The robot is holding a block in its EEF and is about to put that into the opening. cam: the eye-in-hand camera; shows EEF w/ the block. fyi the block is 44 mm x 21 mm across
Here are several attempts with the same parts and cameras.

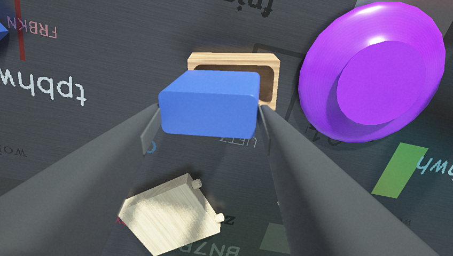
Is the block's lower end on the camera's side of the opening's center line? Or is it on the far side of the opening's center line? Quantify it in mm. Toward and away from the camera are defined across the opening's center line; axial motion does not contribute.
0 mm

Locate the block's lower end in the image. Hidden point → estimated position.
[221, 88]

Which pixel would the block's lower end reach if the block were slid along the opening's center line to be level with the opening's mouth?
[221, 86]

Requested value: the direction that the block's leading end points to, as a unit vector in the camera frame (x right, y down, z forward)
[0.15, -0.42, 0.90]

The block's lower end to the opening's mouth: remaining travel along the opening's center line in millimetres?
5 mm

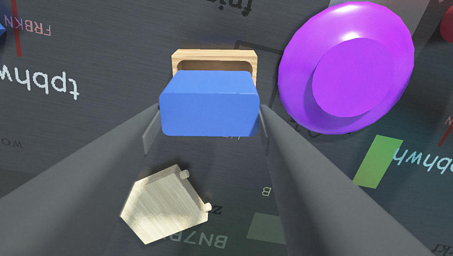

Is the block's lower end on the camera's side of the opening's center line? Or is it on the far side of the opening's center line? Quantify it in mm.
0 mm

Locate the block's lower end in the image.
[213, 88]

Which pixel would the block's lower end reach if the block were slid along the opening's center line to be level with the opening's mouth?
[214, 80]

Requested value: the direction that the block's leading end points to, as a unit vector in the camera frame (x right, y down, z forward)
[0.00, -0.43, 0.90]

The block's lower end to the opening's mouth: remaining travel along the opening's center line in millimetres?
18 mm

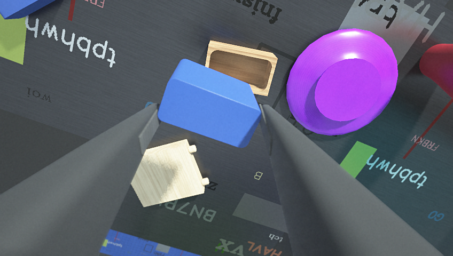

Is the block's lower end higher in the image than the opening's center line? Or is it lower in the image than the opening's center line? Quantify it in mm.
Higher, 3 mm

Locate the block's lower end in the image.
[211, 87]

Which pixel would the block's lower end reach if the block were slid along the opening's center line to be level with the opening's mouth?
[214, 67]

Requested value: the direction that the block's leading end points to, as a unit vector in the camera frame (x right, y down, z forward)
[-0.04, -0.43, 0.90]

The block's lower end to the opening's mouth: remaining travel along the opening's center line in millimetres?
Can't tell exactly from nearly end-on: probably 38 to 61 mm. A side view would settle it.

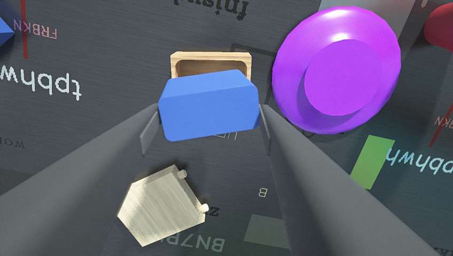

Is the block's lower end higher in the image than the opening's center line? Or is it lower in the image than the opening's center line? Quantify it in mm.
Lower, 2 mm

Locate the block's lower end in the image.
[206, 91]

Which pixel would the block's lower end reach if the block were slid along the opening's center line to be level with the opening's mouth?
[209, 81]

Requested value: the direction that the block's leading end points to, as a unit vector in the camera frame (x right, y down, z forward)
[-0.12, -0.37, 0.92]

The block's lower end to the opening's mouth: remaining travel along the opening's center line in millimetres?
Can't tell exactly from nearly end-on: probably 12 to 31 mm. A side view would settle it.

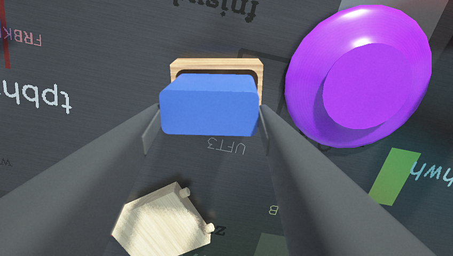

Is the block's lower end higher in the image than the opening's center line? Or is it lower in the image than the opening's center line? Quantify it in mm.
0 mm

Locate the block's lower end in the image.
[215, 91]

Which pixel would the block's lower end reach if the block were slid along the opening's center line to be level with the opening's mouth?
[216, 91]

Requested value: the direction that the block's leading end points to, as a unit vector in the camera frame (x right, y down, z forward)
[0.04, -0.36, 0.93]

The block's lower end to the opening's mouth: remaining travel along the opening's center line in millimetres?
Can't tell exactly from nearly end-on: probably 0 to 6 mm. A side view would settle it.

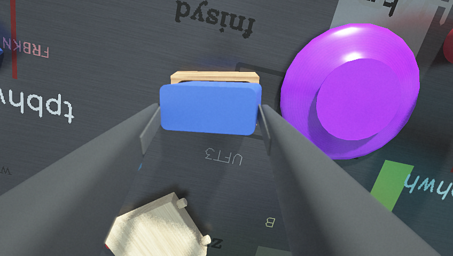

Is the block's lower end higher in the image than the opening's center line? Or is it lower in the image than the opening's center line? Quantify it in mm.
Higher, 3 mm

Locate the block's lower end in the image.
[224, 99]

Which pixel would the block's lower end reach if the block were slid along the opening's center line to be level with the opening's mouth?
[224, 97]

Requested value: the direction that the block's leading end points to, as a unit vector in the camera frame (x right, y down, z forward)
[0.18, -0.21, 0.96]

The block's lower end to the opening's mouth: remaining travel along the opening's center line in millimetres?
Can't tell exactly from nearly end-on: probably 0 to 11 mm. A side view would settle it.

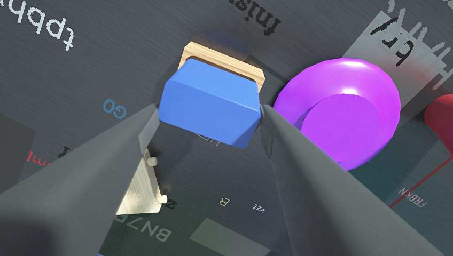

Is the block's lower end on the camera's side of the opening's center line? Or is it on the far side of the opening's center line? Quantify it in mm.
Camera's side, 4 mm

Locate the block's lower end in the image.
[218, 87]

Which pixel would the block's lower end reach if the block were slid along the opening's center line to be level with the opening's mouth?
[219, 79]

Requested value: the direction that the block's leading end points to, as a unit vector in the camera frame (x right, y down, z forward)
[0.08, -0.45, 0.89]

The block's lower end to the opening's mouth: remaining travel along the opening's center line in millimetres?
16 mm

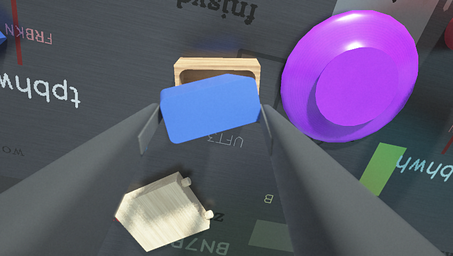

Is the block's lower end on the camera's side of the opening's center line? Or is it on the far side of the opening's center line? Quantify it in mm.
Far side, 3 mm

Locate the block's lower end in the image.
[200, 98]

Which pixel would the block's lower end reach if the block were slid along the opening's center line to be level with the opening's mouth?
[202, 90]

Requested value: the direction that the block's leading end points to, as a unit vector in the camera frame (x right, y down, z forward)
[-0.24, -0.23, 0.94]

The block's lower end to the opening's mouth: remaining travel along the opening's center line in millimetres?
15 mm
